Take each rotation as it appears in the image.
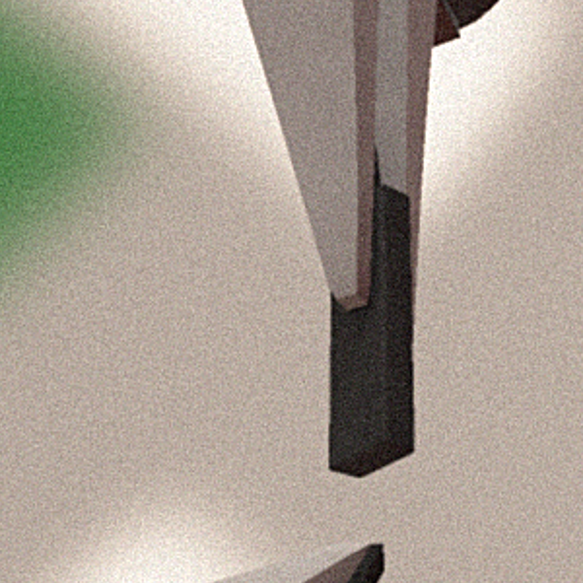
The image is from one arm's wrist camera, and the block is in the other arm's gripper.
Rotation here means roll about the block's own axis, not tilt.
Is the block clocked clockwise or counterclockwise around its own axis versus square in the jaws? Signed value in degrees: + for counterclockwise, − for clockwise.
29

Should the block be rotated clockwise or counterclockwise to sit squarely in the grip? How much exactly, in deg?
clockwise, 29°
